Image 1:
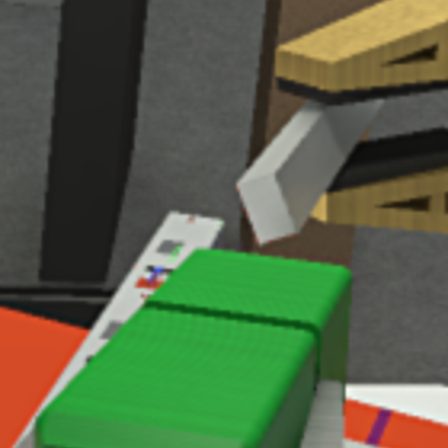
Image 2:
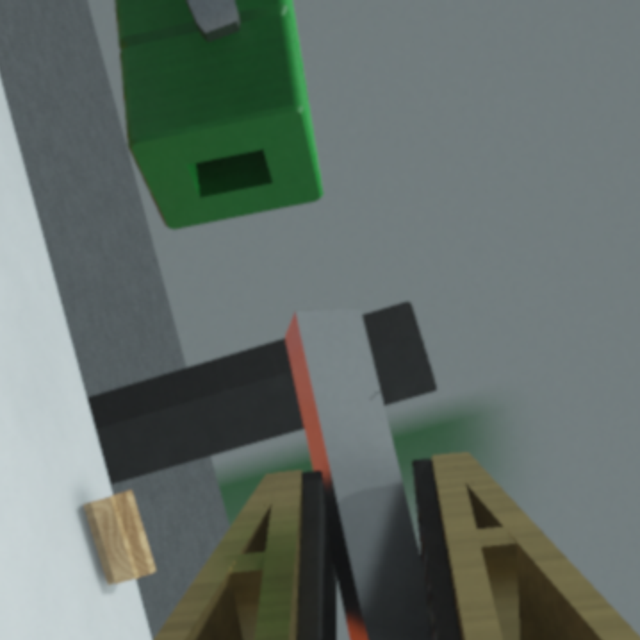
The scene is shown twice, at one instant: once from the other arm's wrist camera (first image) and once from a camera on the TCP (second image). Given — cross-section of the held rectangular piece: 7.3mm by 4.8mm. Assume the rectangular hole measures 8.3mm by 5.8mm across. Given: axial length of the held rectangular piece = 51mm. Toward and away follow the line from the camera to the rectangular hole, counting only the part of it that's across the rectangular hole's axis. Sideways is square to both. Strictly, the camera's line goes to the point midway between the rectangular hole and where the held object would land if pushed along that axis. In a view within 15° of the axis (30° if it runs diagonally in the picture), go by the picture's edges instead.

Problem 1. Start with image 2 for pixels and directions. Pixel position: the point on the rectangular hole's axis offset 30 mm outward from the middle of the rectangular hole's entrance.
(262, 424)
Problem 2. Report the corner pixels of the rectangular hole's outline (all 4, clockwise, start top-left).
(186, 164), (263, 149), (273, 183), (199, 197)
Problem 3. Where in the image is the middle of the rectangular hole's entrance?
(230, 174)
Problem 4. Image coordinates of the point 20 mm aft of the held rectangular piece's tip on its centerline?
(360, 490)
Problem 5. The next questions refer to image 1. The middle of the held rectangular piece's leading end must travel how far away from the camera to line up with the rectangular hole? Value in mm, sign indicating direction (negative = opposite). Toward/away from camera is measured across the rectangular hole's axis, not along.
+3.1
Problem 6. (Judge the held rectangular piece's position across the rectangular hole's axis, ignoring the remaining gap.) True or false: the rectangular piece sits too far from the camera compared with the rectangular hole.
False
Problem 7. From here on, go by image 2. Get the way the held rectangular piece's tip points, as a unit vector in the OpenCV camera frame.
[-0.20, -0.92, 0.34]
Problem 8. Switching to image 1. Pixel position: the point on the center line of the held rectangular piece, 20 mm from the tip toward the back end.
(314, 144)
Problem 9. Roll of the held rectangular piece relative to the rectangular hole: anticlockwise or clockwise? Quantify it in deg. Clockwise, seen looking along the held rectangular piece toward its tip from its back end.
23 degrees clockwise
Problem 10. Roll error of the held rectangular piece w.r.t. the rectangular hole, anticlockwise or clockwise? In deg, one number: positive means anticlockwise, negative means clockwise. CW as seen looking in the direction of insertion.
-23
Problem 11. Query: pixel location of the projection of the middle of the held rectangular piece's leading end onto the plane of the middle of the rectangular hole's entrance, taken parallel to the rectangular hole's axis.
(214, 270)
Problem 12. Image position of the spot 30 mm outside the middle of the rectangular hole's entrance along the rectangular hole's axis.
(340, 231)
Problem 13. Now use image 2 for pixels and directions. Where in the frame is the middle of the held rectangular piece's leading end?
(322, 321)
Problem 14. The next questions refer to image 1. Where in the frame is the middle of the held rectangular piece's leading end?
(266, 209)
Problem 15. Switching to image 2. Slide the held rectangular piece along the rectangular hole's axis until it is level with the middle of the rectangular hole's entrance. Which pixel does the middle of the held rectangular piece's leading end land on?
(302, 192)
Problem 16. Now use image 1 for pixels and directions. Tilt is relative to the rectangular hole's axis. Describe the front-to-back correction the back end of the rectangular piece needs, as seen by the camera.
Leaning away from the camera
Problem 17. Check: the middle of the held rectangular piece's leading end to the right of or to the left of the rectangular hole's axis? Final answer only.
Left
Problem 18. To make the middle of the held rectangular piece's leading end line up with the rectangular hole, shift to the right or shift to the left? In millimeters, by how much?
8.5 mm right
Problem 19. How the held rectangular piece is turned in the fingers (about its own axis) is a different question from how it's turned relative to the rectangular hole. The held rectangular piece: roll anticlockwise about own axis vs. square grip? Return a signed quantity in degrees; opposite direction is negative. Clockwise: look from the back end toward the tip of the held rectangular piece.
-21
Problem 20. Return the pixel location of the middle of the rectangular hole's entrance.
(266, 348)
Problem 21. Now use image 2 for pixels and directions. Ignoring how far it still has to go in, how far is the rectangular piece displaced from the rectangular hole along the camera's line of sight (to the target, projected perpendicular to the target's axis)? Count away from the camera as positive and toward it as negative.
+4.9 mm
